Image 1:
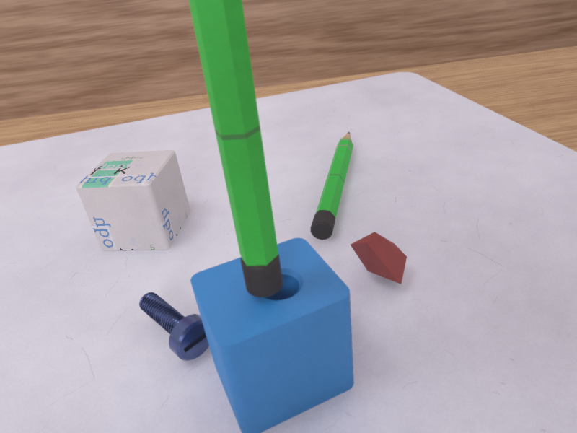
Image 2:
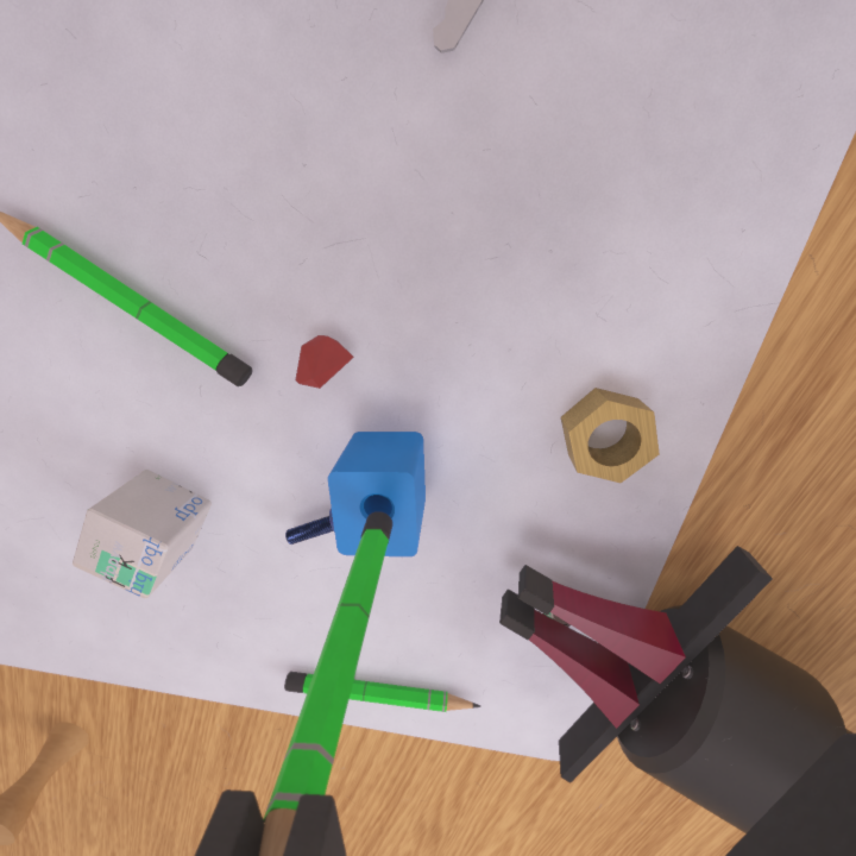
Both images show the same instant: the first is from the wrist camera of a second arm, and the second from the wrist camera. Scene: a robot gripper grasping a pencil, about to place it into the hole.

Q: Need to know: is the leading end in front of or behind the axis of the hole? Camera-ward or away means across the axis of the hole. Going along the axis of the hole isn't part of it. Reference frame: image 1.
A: in front
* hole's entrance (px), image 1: (279, 283)
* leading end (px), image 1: (264, 287)
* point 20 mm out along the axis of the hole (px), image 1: (270, 225)
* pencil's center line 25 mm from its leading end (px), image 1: (251, 211)
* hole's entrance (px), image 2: (377, 508)
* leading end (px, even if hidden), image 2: (380, 521)
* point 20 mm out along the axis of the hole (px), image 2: (366, 541)
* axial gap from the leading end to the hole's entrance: 2 mm
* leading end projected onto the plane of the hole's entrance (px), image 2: (380, 519)
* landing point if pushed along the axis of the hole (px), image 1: (265, 291)
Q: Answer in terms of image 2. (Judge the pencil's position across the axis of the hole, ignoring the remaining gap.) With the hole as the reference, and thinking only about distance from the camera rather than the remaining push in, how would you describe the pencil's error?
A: Further from the camera than the target
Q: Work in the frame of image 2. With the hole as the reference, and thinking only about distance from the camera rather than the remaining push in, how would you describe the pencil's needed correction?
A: Closer to the camera
